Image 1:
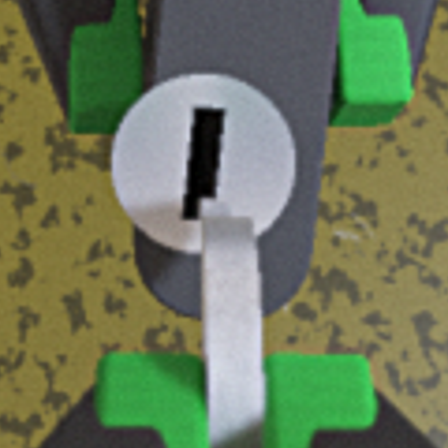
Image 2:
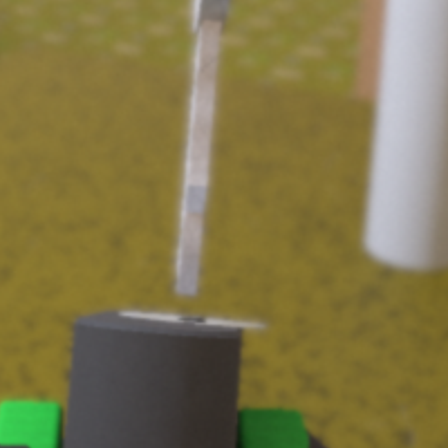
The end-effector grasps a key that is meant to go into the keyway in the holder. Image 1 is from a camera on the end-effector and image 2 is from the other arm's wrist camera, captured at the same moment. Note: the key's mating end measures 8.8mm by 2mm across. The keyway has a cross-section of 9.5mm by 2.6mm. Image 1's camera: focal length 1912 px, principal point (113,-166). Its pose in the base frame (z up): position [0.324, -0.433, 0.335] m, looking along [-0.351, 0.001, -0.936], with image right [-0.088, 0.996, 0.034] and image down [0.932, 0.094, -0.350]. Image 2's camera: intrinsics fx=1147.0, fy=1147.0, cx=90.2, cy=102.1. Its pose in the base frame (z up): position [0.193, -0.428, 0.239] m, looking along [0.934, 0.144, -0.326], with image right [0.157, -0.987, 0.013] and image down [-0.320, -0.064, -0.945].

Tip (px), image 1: (212,215)
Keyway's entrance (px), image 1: (203,163)
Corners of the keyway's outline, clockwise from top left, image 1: (193,105), (225,108), (213,222), (181,219)
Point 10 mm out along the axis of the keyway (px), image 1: (208,201)
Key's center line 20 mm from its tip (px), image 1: (220,297)
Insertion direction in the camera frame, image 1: [0.01, -0.12, 0.99]
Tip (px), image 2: (186,294)
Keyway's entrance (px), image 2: (192,320)
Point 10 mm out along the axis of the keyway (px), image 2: (199,219)
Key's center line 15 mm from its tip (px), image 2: (198,149)
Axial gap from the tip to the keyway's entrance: 2.4 mm
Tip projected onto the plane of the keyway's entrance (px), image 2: (184,318)
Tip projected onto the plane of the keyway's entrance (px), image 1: (211,206)
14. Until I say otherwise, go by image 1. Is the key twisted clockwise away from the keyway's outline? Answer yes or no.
No
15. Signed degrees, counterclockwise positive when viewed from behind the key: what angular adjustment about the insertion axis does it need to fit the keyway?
-6
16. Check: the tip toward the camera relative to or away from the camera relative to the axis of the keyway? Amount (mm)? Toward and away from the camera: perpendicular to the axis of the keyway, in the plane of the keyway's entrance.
3.6 mm away
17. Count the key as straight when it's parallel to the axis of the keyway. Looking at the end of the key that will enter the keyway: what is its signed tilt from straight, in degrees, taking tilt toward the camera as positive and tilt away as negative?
-2°
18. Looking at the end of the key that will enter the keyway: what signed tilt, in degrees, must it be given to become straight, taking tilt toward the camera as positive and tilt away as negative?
2°
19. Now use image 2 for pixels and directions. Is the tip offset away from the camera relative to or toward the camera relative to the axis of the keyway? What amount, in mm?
3.5 mm away
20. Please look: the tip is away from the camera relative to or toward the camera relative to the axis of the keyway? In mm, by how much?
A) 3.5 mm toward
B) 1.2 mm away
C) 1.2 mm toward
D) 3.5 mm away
D
